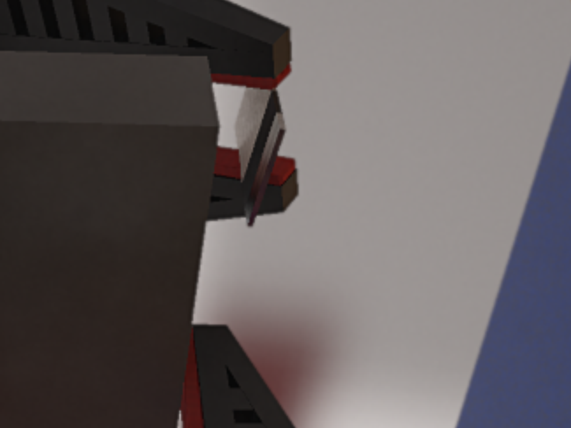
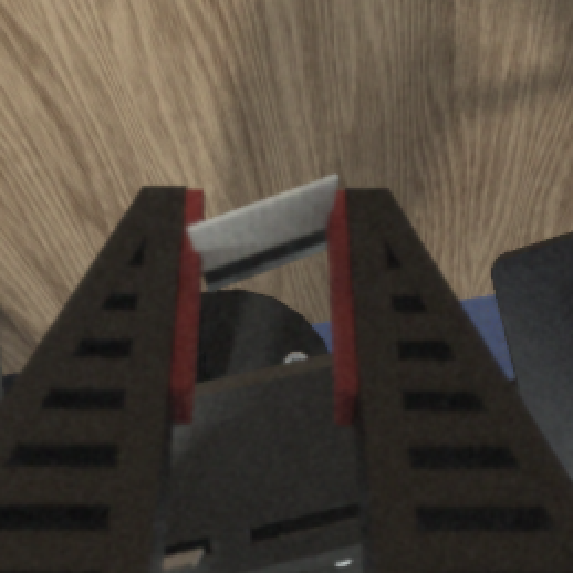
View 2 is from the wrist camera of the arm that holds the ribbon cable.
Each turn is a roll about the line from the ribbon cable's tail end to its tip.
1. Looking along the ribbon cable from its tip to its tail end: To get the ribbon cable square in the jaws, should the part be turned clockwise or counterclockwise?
counterclockwise
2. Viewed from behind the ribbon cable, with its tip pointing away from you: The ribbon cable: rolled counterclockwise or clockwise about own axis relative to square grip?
counterclockwise
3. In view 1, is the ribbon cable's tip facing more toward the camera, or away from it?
toward
